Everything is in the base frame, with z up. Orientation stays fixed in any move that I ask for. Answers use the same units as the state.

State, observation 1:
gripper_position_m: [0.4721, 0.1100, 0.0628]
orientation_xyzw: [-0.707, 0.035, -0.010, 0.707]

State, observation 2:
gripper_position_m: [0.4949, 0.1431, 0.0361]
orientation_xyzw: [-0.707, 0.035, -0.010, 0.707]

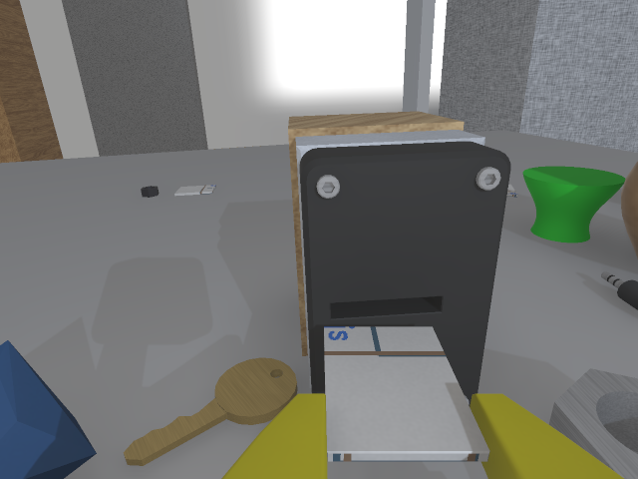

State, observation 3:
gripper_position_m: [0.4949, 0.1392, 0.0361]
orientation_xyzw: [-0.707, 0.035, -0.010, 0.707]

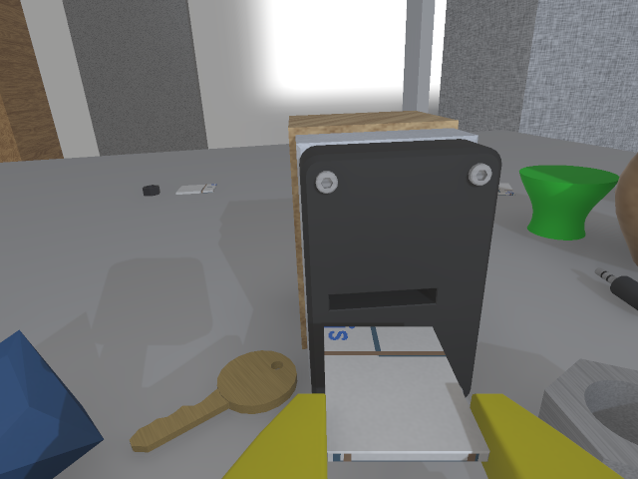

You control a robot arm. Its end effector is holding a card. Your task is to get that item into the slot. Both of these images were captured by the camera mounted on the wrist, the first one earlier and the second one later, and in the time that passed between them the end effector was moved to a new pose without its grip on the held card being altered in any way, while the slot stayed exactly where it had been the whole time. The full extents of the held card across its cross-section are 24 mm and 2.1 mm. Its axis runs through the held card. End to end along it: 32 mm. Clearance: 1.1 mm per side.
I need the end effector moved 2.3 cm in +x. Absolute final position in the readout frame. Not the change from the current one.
[0.5179, 0.1392, 0.0361]

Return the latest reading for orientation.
[-0.707, 0.035, -0.010, 0.707]
